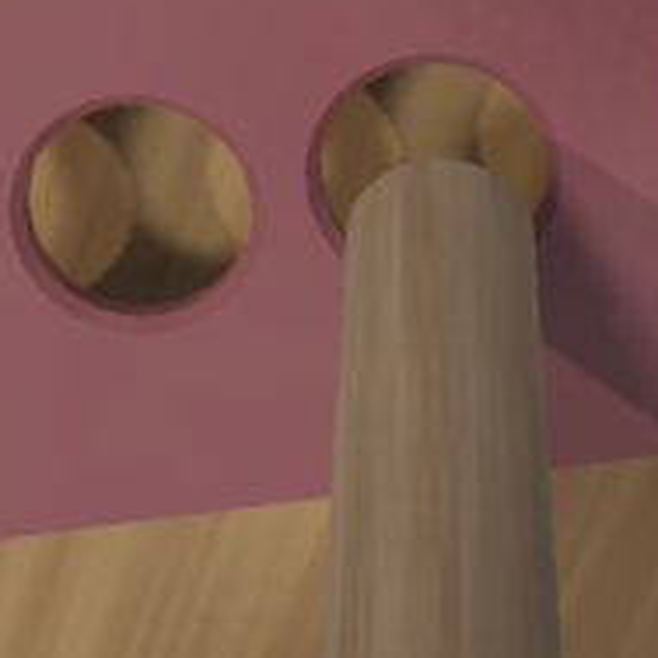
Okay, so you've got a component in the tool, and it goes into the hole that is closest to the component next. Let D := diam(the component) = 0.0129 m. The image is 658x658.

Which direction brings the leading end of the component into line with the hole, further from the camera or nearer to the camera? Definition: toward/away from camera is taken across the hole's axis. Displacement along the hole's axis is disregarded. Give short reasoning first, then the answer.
Tip at (439, 238), hole at (433, 176)
Gap along the axis ≈ 9.3 mm
Pushed straight in, it lands at (440, 191)
Its miss has a component of 14.1 px further from the camera
Scale that way ≈ 12.96 px/mm
Offset = 14.1 / 12.96 = 1.1 mm
Answer: nearer
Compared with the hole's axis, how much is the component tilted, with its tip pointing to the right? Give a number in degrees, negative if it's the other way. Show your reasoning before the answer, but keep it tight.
Tip at (439, 238)
30 mm back along its center line: (441, 538)
If it were straight, that would be at (438, 435)
The difference has a component of 3.6 px to the right
At about 17.63 px/mm, that's 3.6 / 17.63 = 0.2 mm
Its back end leans asin(0.2 / 30) = 0° that way
Answer: 0
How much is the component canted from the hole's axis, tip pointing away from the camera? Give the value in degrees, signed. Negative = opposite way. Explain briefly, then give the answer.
Tip at (439, 238)
30 mm back along its center line: (441, 538)
If it were straight, that would be at (438, 435)
The difference has a component of 110.3 px further from the camera
At about 15.92 px/mm, that's 110.3 / 15.92 = 6.9 mm
Its back end leans asin(6.9 / 30) = 13° that way, so its tip points nearer to the camera
Answer: -13
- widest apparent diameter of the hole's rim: 229 px
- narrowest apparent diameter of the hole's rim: 214 px
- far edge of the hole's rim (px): (432, 282)
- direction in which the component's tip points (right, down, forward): [0.00, -0.50, 0.87]
